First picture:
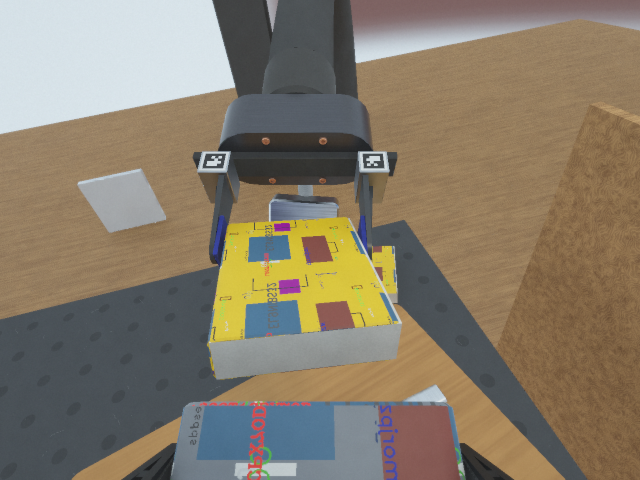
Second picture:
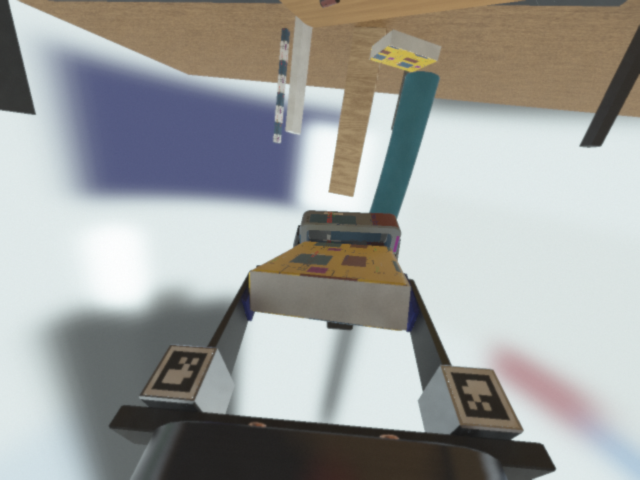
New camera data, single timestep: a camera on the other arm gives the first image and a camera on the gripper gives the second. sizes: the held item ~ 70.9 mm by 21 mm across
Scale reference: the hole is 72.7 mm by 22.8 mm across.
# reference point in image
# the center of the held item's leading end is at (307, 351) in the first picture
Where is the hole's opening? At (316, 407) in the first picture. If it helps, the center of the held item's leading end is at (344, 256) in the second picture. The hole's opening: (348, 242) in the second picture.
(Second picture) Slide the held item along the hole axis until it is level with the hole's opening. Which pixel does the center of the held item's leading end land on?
(344, 242)

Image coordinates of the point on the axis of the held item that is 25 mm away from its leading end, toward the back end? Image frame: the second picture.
(340, 264)

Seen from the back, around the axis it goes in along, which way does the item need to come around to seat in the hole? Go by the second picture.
Clockwise

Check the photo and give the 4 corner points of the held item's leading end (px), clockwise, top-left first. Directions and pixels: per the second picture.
(302, 241), (390, 247), (388, 272), (302, 264)

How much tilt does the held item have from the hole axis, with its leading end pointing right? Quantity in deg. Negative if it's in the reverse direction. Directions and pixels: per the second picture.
6

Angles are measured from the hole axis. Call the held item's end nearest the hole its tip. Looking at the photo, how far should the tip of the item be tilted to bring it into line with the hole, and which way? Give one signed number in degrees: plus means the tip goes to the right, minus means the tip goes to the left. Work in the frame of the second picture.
-6°

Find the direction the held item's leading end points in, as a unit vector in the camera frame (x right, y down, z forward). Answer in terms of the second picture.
[0.21, -0.14, 0.97]

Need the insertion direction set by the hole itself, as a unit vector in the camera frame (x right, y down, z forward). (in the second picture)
[0.07, -0.59, 0.80]

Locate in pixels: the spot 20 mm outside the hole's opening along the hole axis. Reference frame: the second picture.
(348, 257)

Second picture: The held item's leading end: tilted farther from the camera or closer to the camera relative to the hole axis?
Farther

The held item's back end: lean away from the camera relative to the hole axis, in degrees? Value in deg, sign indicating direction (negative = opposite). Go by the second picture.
-29

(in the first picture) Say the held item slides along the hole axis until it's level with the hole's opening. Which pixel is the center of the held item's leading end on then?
(306, 407)

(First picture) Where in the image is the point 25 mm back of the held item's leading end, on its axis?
(300, 307)
